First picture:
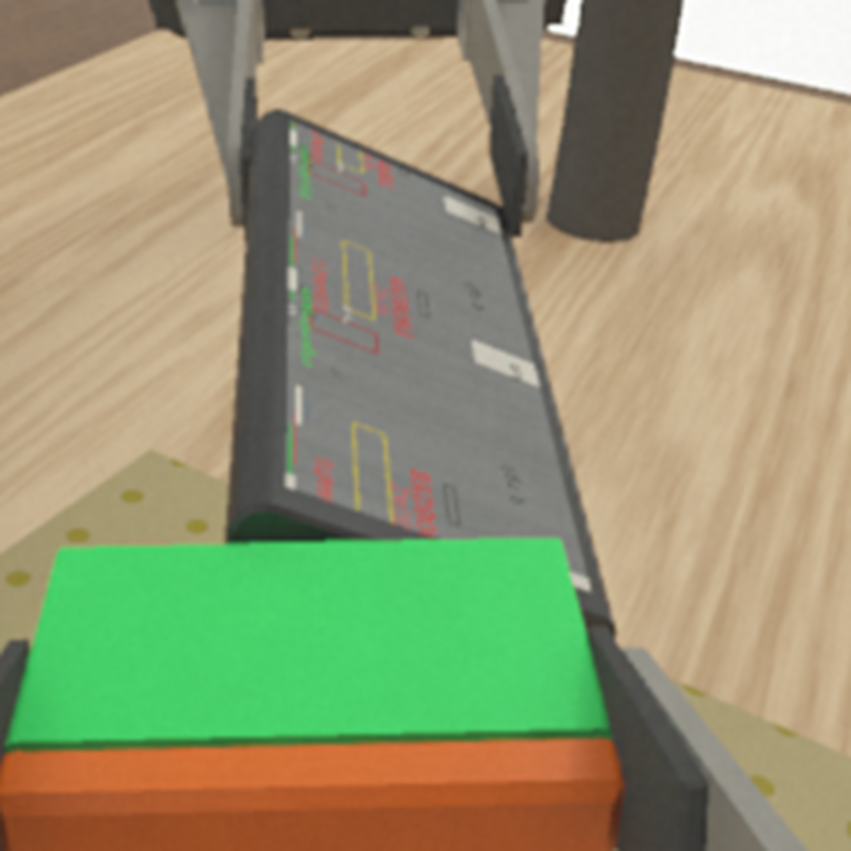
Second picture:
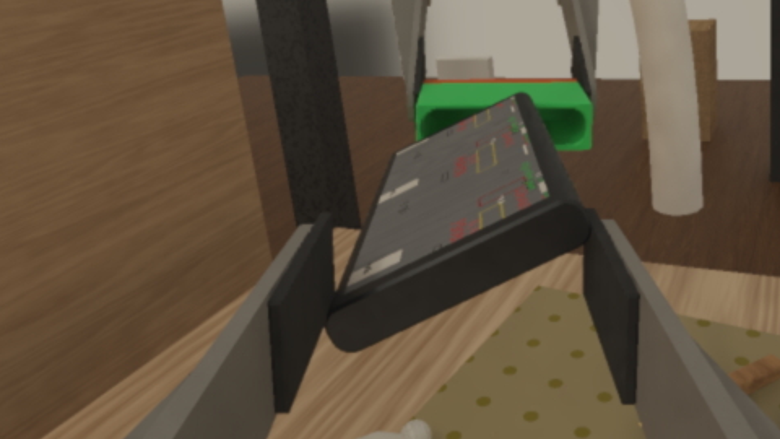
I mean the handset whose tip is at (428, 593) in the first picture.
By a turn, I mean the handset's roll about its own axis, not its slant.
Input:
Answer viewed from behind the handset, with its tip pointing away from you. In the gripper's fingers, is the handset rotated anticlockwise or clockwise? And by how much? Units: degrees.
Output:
Anticlockwise, 26°

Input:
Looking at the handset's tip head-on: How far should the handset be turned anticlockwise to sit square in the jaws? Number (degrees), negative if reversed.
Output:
26
